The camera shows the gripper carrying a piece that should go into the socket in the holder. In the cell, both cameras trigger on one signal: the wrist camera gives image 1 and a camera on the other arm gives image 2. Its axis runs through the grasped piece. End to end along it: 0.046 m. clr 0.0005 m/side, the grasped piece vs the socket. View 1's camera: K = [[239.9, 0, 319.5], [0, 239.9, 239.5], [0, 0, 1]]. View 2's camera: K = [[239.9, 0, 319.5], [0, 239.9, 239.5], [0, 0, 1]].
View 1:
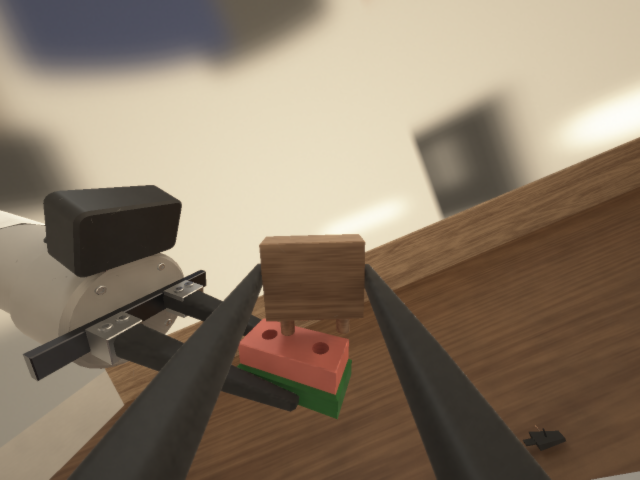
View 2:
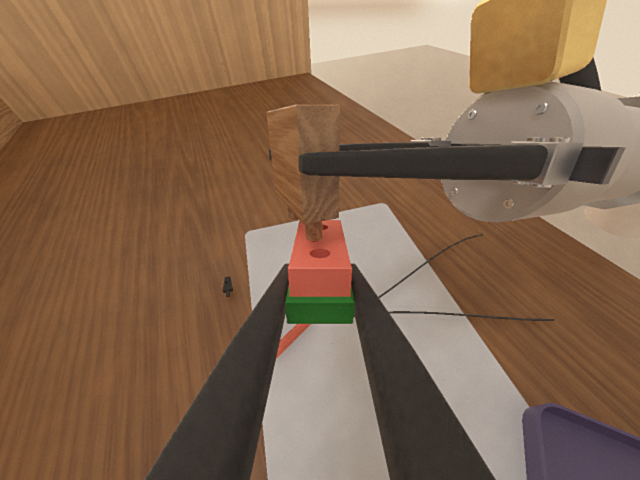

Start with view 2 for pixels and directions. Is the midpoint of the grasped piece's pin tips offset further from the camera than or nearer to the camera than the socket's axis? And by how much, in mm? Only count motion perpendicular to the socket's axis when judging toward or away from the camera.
further, 8.2 mm

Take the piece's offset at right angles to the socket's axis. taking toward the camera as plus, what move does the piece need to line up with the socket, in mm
+8.2 mm
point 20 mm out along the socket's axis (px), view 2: (320, 190)

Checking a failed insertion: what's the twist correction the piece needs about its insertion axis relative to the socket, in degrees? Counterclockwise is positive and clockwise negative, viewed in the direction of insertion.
-22°

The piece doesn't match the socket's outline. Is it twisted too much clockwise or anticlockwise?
anticlockwise
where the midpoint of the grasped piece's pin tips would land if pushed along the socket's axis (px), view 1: (315, 335)
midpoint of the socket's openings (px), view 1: (294, 340)
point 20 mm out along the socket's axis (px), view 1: (292, 303)
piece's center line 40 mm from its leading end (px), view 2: (297, 127)

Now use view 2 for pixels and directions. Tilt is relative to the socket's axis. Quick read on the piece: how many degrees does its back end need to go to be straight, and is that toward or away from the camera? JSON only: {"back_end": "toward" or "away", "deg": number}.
{"back_end": "away", "deg": 2}

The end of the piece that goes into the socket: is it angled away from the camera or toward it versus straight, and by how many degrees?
Away from the camera, 2°
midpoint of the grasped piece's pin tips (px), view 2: (303, 226)
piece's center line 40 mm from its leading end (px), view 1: (312, 251)
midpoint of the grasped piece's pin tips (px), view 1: (315, 331)
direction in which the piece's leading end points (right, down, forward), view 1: [0.03, 0.97, 0.25]
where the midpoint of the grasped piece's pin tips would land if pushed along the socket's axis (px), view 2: (303, 231)

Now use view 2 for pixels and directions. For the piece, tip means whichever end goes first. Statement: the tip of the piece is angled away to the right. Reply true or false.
true

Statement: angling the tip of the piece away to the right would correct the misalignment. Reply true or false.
false
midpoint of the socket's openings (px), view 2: (320, 238)

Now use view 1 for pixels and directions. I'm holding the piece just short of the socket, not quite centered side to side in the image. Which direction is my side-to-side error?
Rightward.

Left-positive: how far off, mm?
-10.2 mm
